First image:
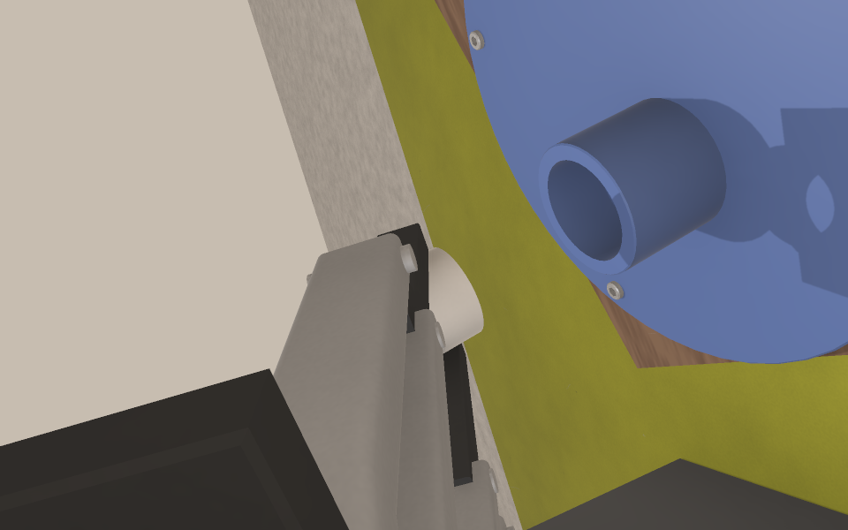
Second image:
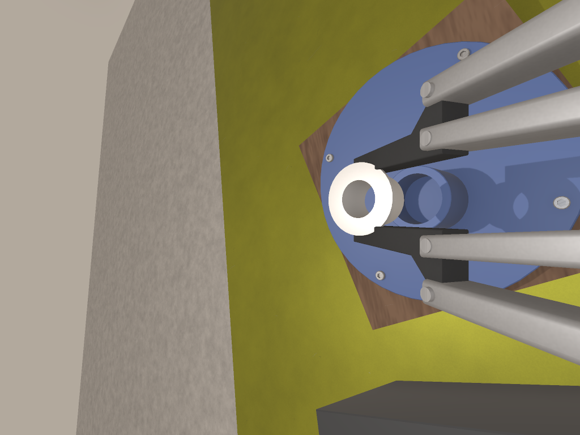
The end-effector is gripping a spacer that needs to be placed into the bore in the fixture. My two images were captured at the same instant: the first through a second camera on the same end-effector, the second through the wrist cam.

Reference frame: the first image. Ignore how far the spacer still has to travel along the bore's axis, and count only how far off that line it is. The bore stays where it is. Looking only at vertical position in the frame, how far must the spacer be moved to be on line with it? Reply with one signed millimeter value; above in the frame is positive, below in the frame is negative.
+2 mm
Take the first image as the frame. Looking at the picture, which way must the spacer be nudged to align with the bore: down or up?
Up
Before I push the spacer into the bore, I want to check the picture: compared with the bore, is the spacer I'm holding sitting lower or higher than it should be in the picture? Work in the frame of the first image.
lower
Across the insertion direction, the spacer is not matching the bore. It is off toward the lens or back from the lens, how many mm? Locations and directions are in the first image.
Back from the lens, 1 mm.
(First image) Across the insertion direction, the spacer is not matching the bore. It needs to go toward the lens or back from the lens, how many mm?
Toward the lens, 1 mm.
